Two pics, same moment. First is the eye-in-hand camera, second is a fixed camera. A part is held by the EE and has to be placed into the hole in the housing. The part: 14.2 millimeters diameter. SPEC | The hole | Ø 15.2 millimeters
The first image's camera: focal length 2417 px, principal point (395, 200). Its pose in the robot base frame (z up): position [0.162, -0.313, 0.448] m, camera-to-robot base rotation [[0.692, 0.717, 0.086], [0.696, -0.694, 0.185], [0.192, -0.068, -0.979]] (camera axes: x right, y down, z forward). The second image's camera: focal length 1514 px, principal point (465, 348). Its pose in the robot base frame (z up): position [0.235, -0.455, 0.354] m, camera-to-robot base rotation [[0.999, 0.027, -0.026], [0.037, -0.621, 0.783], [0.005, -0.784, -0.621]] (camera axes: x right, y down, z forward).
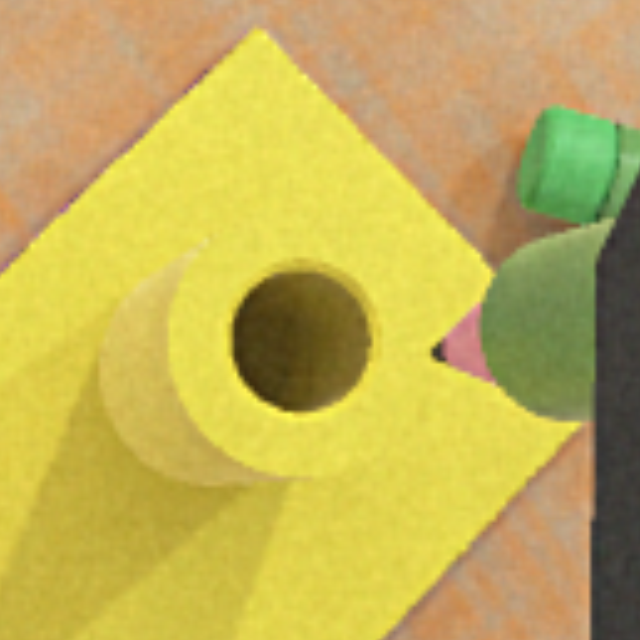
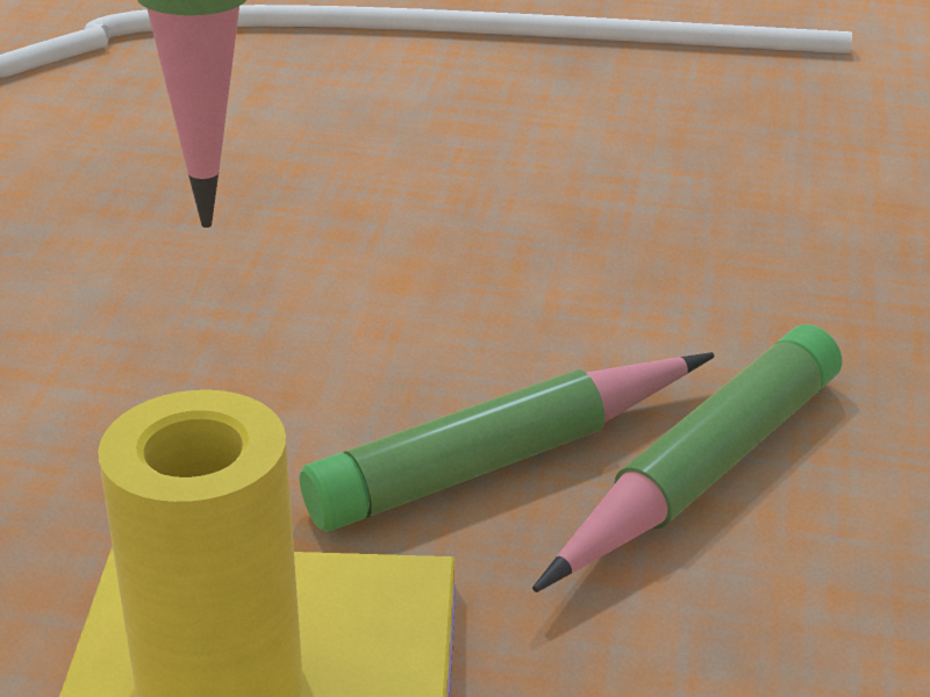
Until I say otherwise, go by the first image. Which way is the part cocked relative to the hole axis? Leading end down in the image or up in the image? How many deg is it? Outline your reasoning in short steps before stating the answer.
Leading end at (437, 352)
30 mm back along its center line: (552, 331)
If it were straight, that would be at (541, 326)
The difference has a component of 5.2 px down in the image
At about 12.89 px/mm, that's 5.2 / 12.89 = 0.4 mm
Its tail end leans asin(0.4 / 30) = 1° that way, so its leading end points up in the image
Answer: up, 1°
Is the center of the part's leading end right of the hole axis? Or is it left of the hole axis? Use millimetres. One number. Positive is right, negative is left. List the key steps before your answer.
Leading end at (437, 352), hole at (302, 340)
Gap along the axis ≈ 38.2 mm
Pushed straight in, it lands at (339, 377)
Its miss has a component of 36.5 px right
Scale that way ≈ 9.34 px/mm
Offset = 36.5 / 9.34 = 3.9 mm
Answer: 3.9
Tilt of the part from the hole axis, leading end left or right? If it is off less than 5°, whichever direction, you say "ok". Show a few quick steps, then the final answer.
Leading end at (437, 352)
30 mm back along its center line: (552, 331)
If it were straight, that would be at (541, 326)
The difference has a component of 10.9 px right
At about 12.29 px/mm, that's 10.9 / 12.29 = 0.9 mm
Its tail end leans asin(0.9 / 30) = 2° that way, so its leading end points left
Answer: ok
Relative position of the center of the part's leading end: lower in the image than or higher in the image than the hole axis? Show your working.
Leading end at (437, 352), hole at (302, 340)
Gap along the axis ≈ 38.2 mm
Pushed straight in, it lands at (339, 377)
Its miss has a component of 36.4 px down in the image
Scale that way ≈ 9.58 px/mm
Offset = 36.4 / 9.58 = 3.8 mm
Answer: lower
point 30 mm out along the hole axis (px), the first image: (372, 316)
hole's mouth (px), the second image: (192, 442)
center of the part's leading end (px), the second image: (206, 225)
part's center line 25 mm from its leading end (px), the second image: (196, 56)
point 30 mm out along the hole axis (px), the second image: (173, 275)
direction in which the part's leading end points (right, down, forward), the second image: [-0.04, 0.84, 0.54]
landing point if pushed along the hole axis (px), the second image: (227, 443)
